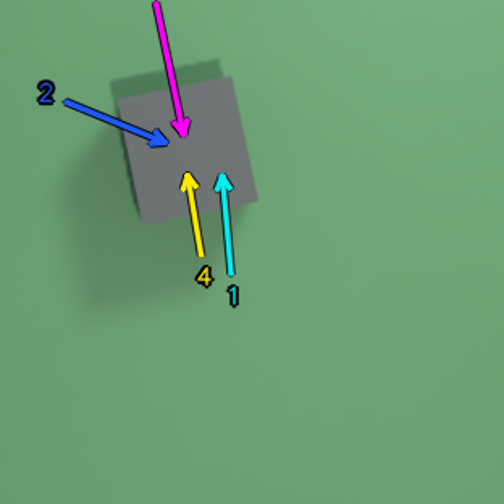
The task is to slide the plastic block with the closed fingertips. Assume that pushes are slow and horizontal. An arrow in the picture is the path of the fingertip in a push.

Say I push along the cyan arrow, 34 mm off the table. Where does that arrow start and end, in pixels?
From (231, 273) to (222, 176)

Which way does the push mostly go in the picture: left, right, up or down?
up

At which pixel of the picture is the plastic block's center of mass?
(186, 152)

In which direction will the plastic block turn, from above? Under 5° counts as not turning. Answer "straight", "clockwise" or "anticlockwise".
anticlockwise
